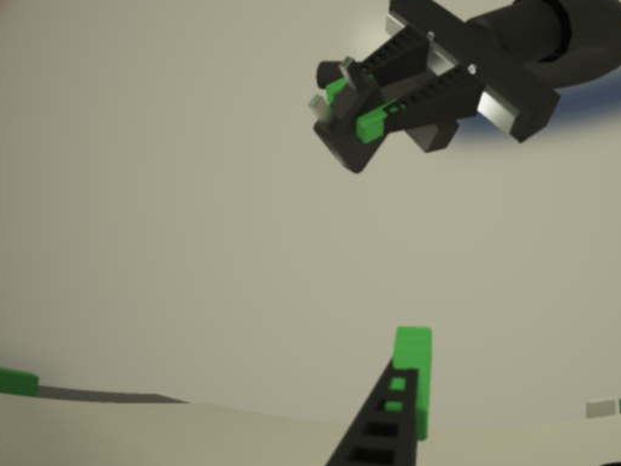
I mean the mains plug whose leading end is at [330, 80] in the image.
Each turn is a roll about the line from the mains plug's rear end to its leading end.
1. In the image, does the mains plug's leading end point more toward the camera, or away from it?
toward
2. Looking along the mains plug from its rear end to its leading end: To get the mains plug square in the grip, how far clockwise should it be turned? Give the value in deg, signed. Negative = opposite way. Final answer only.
-16.5
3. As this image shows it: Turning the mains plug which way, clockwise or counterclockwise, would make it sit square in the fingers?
clockwise
